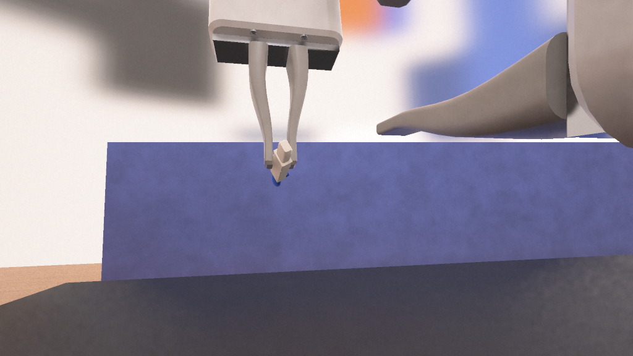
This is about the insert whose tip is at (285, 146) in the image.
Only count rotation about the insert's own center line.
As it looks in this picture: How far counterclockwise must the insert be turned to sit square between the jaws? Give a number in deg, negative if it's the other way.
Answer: -27
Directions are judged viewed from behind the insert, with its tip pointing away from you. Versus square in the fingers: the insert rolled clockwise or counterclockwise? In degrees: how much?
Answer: 27° clockwise
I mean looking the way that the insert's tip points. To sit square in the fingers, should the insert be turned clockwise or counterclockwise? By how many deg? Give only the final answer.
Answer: 27° counterclockwise
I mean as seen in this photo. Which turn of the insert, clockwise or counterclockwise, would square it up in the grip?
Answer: Clockwise
